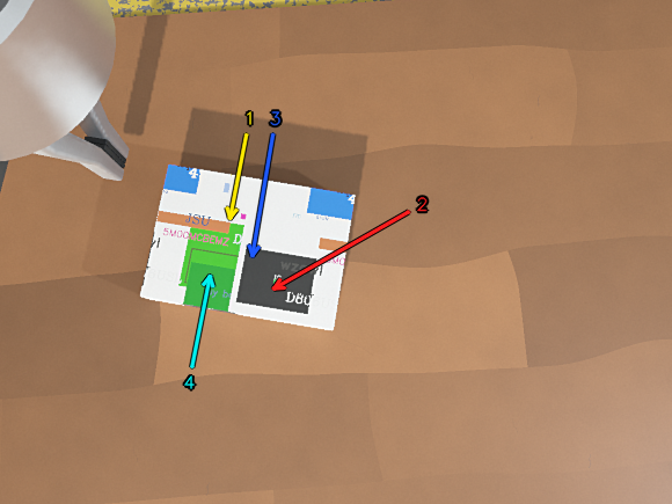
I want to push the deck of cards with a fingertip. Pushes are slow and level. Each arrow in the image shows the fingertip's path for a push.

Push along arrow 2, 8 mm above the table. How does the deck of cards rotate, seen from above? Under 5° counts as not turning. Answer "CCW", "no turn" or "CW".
CW

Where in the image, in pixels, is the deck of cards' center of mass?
(251, 248)

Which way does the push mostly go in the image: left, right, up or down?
left

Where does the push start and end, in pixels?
From (408, 212) to (274, 288)
